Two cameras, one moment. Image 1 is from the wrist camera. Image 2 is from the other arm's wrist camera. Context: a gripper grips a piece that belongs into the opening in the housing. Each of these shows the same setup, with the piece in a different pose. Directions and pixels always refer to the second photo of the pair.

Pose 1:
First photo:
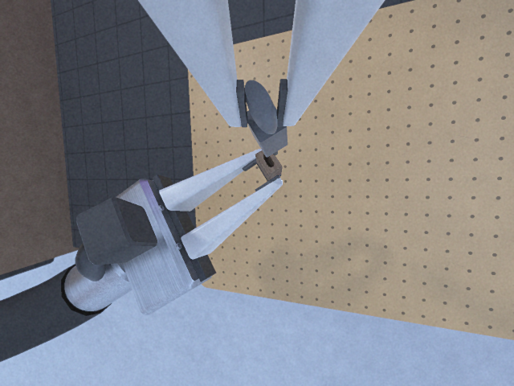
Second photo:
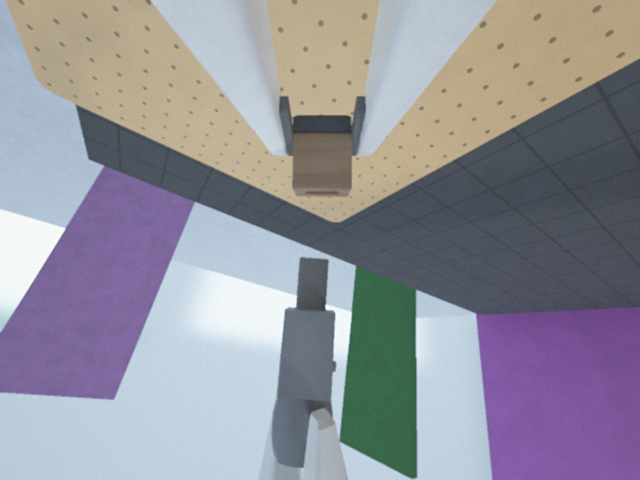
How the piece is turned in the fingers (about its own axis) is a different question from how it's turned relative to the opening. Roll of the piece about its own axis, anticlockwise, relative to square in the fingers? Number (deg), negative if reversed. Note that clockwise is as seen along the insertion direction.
+30
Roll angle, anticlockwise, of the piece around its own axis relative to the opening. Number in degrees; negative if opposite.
-1
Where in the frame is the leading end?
x=314, y=258
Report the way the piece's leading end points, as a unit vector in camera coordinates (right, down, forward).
[0.07, -0.98, 0.19]

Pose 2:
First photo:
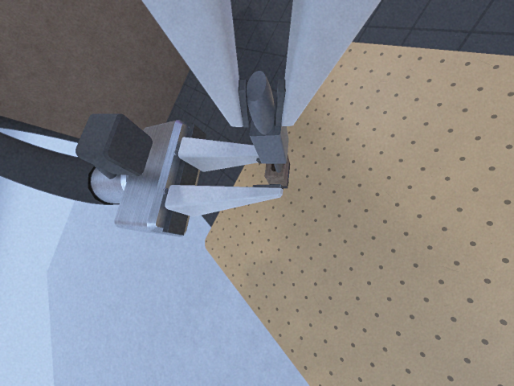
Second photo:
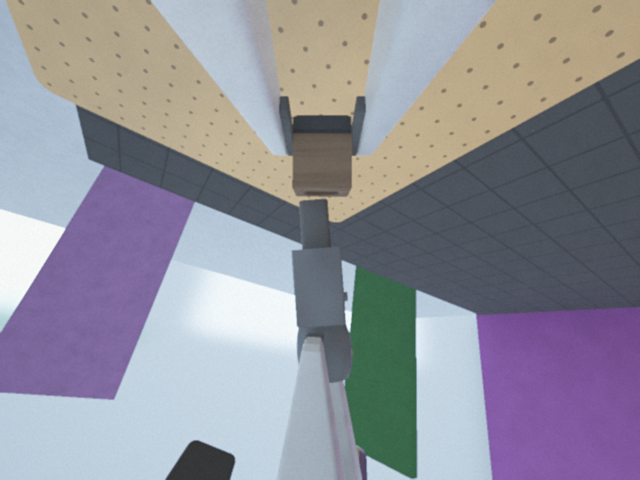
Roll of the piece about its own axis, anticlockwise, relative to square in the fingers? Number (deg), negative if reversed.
-7
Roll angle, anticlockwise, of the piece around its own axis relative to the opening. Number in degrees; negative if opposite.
+2
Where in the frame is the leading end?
x=313, y=200
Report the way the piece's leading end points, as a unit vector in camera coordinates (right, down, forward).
[-0.07, -1.00, 0.06]

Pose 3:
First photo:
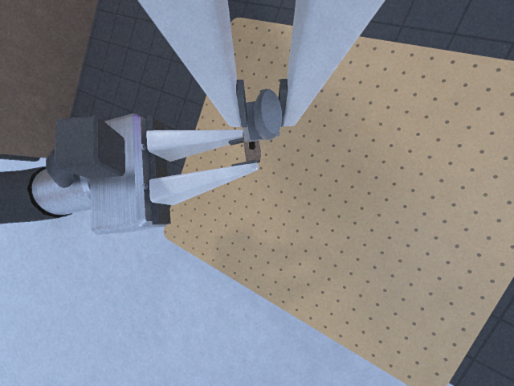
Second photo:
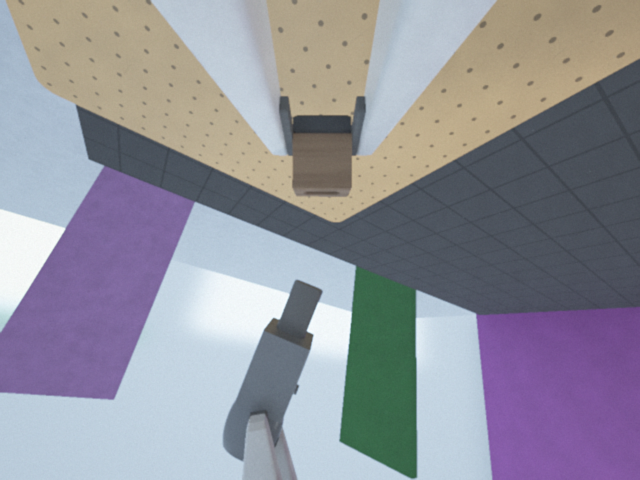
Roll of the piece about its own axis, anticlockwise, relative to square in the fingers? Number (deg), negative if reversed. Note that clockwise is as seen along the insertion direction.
+9
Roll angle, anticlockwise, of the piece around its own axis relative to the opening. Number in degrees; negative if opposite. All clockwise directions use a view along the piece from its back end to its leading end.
+2
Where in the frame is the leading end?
x=309, y=285
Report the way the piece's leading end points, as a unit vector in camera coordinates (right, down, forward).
[0.37, -0.93, -0.03]

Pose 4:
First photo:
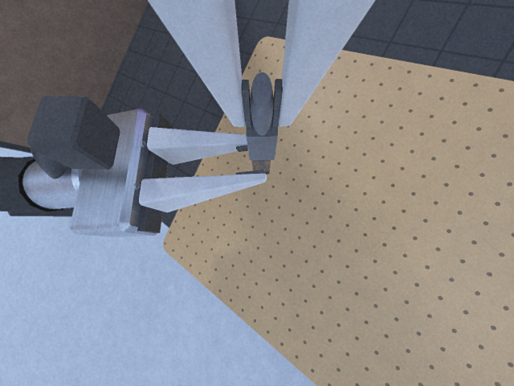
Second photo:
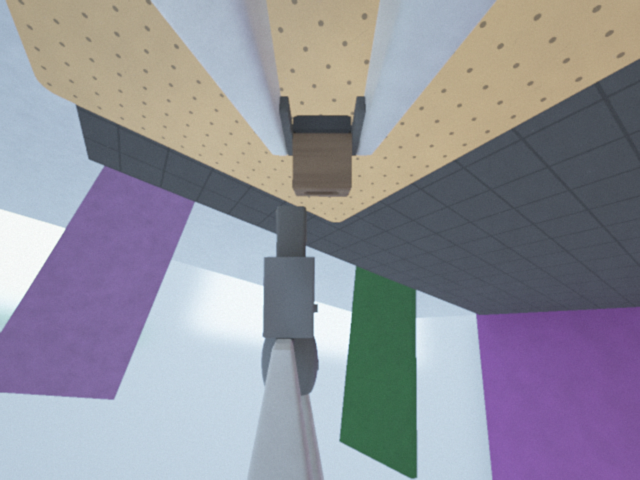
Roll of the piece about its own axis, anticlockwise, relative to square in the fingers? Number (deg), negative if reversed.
0
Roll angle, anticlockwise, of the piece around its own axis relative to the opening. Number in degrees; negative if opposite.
-1
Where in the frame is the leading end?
x=291, y=206
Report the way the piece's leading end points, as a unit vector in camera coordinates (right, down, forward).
[0.01, -1.00, 0.06]

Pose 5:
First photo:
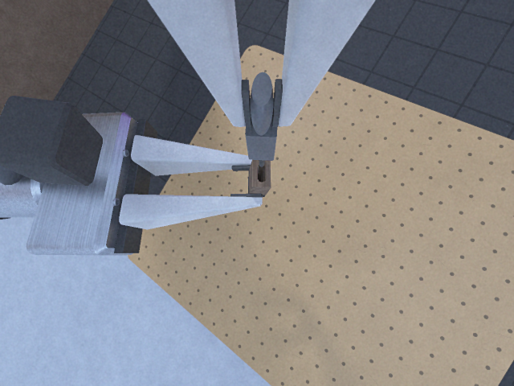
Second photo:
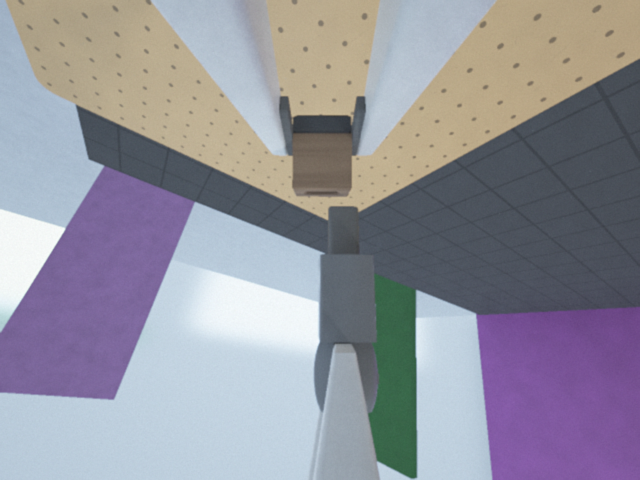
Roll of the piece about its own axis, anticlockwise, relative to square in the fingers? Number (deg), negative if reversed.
-3
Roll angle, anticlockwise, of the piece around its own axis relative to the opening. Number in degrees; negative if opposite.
-3
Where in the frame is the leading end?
x=343, y=207
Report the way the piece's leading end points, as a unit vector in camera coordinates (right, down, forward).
[0.01, -0.97, 0.22]

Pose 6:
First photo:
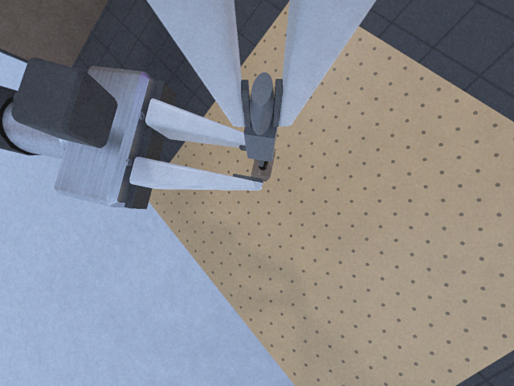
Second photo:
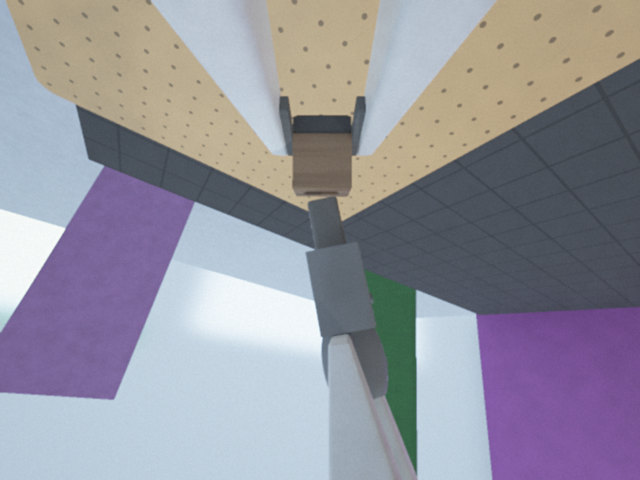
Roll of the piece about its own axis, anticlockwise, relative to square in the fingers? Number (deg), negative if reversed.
-10
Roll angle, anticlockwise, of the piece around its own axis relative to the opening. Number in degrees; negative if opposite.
+2
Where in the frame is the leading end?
x=321, y=200
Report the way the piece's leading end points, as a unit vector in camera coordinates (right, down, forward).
[-0.18, -0.96, 0.19]
